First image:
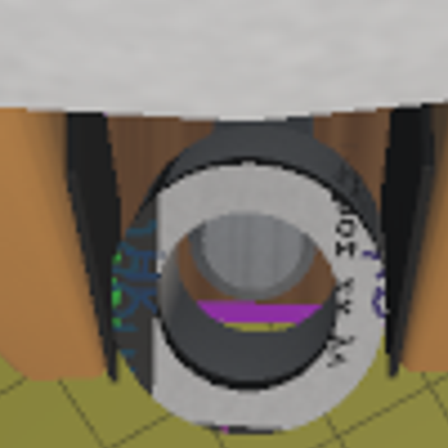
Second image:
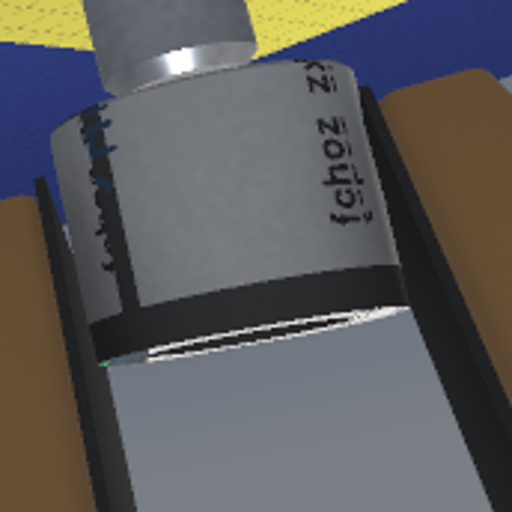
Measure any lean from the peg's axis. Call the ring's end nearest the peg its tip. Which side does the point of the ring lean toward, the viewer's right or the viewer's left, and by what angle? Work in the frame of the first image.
The viewer's right, 2°
